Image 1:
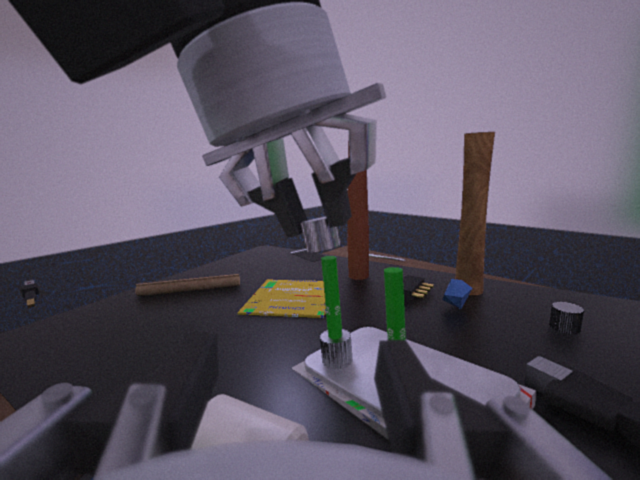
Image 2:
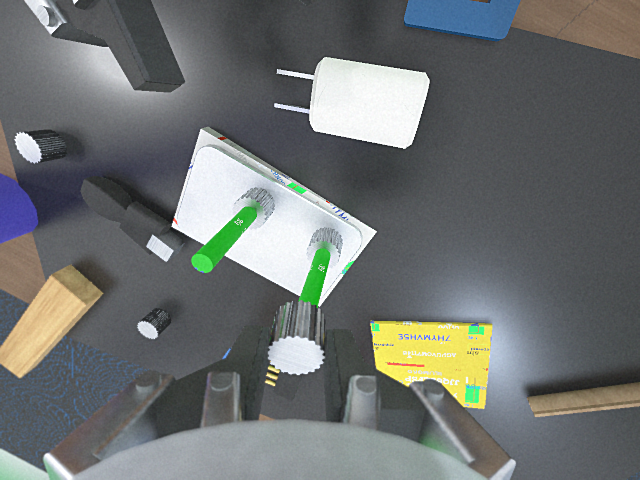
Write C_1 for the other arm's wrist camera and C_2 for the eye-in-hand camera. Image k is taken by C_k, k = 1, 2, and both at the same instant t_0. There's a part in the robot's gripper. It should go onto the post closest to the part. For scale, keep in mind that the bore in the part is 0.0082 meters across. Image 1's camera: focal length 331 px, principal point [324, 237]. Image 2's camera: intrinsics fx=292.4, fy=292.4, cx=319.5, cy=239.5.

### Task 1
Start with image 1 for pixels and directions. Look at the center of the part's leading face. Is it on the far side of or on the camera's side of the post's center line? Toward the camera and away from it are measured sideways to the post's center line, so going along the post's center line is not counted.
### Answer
Camera's side

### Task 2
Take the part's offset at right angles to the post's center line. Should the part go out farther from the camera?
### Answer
Yes

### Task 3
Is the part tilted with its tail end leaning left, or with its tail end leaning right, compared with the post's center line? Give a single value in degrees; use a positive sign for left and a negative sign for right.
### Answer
7

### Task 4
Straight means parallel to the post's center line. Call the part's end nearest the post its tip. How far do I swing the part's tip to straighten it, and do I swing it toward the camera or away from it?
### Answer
4°, away from the camera

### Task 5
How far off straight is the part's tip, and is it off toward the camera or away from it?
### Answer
4°, toward the camera
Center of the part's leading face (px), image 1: [323, 248]
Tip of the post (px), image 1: [328, 257]
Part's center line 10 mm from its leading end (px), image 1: [319, 228]
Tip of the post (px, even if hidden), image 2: [303, 317]
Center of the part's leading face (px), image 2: [300, 319]
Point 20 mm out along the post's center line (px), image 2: [289, 363]
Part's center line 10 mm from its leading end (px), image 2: [297, 343]
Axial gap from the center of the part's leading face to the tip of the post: 6 mm
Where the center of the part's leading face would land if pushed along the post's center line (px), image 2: [304, 306]
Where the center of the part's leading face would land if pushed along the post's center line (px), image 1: [324, 260]

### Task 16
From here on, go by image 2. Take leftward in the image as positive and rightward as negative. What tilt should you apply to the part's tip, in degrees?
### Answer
-8°
